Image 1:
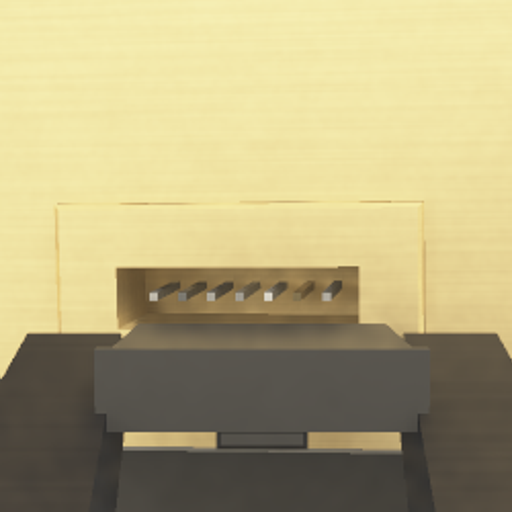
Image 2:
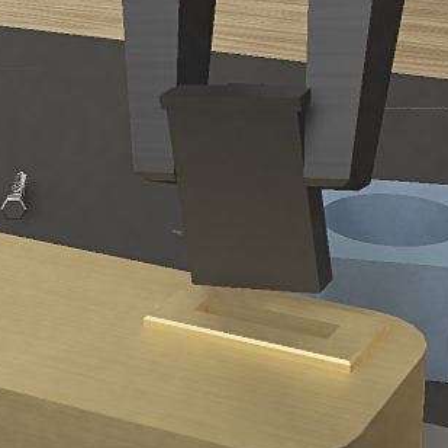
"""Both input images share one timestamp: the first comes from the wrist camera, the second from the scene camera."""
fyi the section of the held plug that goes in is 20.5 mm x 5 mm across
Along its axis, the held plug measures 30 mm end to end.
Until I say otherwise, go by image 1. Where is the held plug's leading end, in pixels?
(262, 353)

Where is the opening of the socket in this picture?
(236, 298)

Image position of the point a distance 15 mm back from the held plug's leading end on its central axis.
(262, 370)

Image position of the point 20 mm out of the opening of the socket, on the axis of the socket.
(194, 326)

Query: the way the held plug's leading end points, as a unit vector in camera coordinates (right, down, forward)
[0.00, -0.07, 1.00]

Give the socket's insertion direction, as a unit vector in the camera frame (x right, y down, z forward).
[0.14, -0.12, 0.98]

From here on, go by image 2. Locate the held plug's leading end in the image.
(261, 283)

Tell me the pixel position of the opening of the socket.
(266, 317)

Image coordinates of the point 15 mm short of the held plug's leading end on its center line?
(248, 187)

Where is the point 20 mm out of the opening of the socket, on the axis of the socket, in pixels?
(269, 187)

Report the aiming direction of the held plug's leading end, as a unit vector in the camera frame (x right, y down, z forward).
[0.15, 0.96, 0.24]

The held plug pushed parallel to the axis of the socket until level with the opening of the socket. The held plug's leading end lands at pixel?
(261, 303)

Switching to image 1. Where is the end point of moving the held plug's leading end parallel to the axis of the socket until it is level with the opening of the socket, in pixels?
(267, 348)

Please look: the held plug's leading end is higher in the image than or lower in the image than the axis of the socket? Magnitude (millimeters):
4.2 mm lower

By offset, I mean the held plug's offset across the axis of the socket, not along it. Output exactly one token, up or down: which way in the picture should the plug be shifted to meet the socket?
up

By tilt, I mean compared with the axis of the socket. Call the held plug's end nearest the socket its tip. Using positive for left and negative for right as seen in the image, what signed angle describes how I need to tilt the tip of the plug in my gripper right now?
-8°

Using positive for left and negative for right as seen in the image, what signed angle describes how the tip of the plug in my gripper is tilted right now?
8°

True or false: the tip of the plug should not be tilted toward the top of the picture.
False

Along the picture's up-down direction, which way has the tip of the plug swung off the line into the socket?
Downward

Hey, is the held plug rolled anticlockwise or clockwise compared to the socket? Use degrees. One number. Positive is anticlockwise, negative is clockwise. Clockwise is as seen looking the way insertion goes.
-1
